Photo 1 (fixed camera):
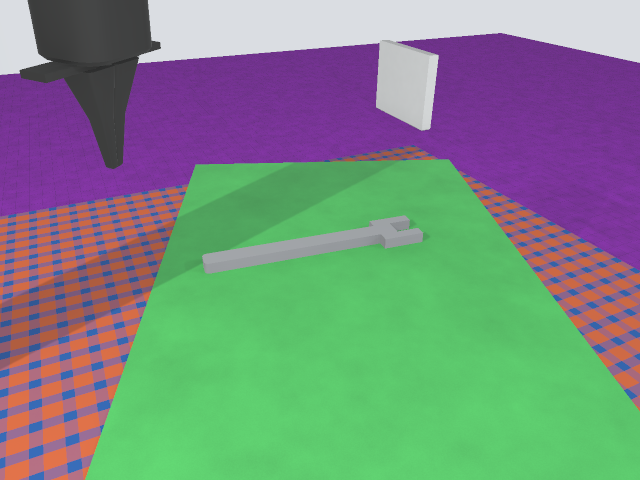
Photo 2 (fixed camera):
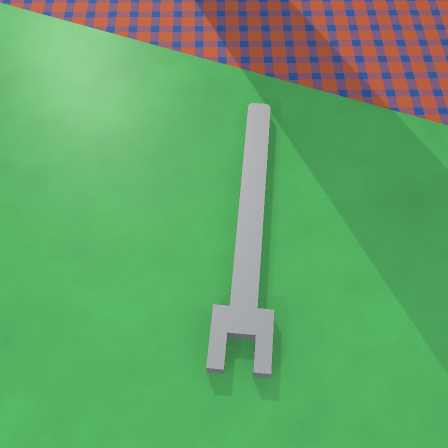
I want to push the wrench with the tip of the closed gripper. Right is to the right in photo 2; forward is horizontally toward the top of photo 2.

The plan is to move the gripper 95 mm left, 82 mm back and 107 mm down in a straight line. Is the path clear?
No
